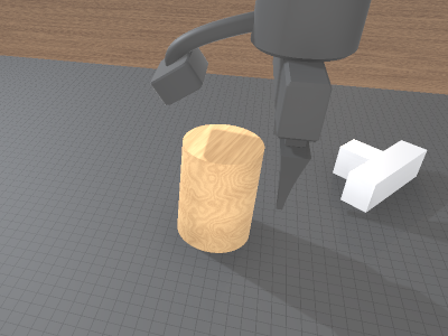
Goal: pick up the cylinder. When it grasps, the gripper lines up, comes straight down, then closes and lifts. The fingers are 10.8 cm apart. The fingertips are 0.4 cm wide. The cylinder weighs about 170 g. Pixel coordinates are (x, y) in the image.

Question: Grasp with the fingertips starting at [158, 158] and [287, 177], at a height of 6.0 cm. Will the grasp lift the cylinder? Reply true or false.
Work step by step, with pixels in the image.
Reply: Way in: clear.
The fingers overlap it by 2.9 cm from their tips.
Width at the pads: 6.1 cm
Once gripped, the pads press on it about 15° from head-on.
Weight: about 170 g
Center of mass: [217, 188], 0.9 cm horizontally from the middle of where it's gripped
The pads can hold that.
Answer: true
